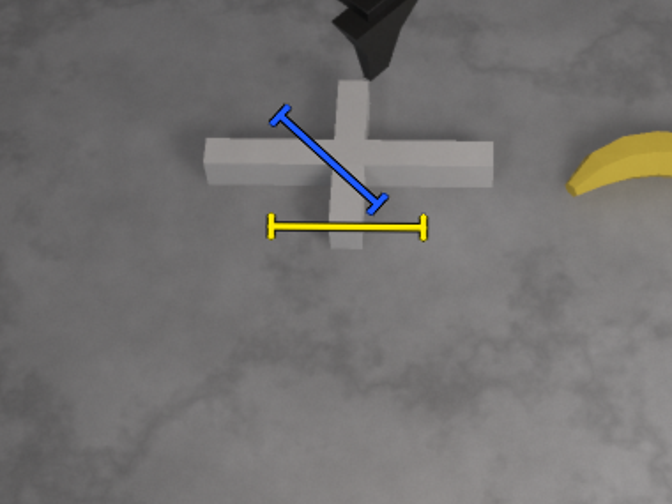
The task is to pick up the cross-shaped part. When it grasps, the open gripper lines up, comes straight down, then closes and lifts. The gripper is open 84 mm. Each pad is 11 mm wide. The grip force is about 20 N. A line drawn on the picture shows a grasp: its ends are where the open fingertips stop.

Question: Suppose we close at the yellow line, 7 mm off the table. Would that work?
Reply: Yes.
